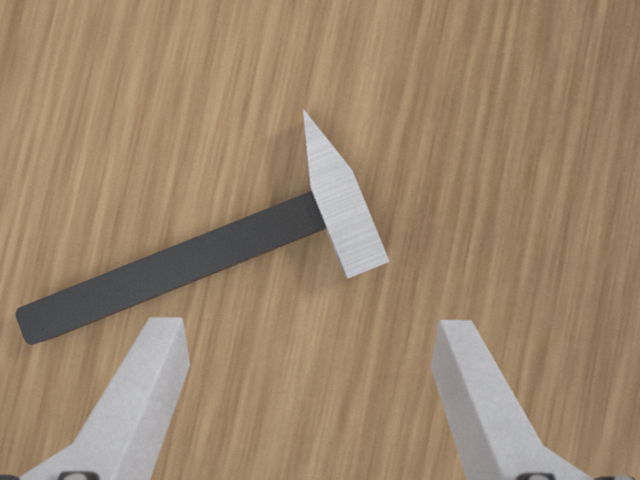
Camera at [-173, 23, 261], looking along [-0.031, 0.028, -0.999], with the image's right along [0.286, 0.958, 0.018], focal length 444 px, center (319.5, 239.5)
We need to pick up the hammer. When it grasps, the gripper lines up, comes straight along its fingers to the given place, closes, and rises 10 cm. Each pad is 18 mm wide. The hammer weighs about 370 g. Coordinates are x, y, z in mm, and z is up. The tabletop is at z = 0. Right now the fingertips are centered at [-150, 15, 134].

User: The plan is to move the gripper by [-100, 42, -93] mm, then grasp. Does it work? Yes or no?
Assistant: No
